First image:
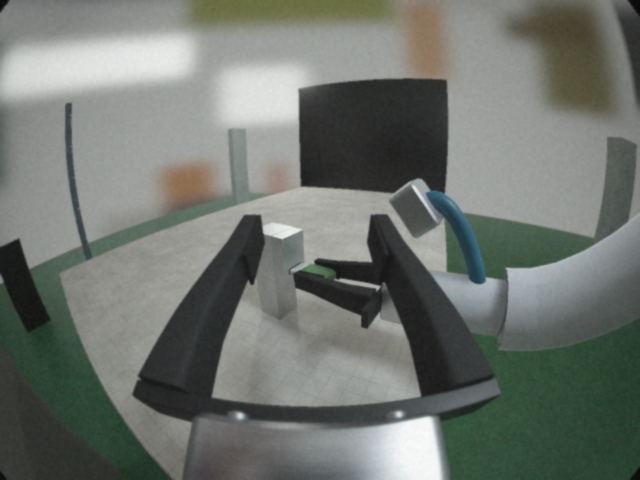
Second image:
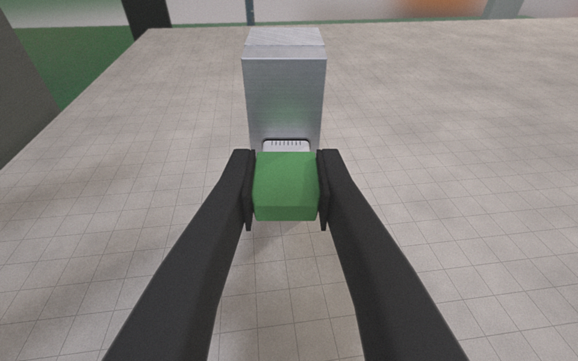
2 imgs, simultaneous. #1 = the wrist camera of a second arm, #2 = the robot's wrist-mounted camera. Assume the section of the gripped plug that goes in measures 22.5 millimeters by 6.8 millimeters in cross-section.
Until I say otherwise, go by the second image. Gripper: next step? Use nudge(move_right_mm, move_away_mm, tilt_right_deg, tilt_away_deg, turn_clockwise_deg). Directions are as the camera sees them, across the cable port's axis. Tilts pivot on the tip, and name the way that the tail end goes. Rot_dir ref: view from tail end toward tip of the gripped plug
nudge(0.1, 0.0, 0, 0, 0)
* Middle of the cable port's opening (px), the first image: [295, 268]
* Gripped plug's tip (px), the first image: [296, 268]
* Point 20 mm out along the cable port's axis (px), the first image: [310, 273]
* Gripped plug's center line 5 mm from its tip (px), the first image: [300, 269]
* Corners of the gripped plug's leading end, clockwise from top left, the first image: [289, 269], [302, 262], [302, 267], [290, 275]
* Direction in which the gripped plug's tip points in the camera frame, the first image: [-0.82, -0.19, 0.54]
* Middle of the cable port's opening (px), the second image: [286, 145]
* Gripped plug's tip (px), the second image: [286, 146]
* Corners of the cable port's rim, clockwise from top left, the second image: [262, 138], [309, 138], [308, 151], [263, 151]
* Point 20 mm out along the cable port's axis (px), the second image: [286, 170]
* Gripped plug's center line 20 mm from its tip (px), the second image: [286, 172]
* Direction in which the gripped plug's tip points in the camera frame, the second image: [0.00, -0.66, 0.75]
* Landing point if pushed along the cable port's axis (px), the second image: [286, 145]
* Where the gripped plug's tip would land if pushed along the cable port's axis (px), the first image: [295, 268]
